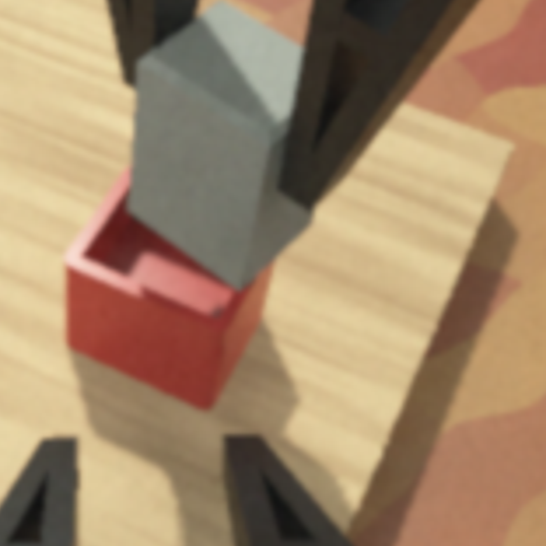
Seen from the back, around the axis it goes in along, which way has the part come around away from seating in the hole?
Clockwise
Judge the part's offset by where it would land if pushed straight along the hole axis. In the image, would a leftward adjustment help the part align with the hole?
Yes
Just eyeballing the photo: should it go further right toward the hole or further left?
It should go further left.
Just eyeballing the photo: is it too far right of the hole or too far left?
It's too far right.
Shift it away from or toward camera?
Away
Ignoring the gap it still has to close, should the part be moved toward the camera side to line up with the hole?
No
